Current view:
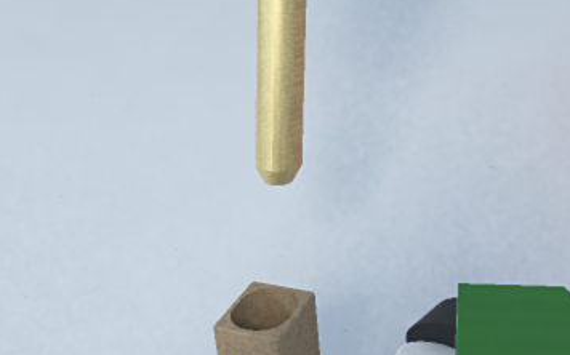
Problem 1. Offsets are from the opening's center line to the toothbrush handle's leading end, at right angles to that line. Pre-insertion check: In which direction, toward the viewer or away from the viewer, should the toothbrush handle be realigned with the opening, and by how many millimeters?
Toward the viewer, 46.1 mm
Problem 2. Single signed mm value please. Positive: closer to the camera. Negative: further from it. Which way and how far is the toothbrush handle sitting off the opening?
-46.1
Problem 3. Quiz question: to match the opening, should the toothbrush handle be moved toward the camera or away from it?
Toward it
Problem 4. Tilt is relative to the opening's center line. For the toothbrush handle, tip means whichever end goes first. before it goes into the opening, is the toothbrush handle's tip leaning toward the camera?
yes
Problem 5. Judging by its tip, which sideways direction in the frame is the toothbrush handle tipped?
Left
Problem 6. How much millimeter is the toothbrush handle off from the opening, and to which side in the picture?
6.0 mm to the right
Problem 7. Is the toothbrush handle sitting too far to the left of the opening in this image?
No
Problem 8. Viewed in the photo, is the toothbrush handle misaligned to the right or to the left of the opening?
Right
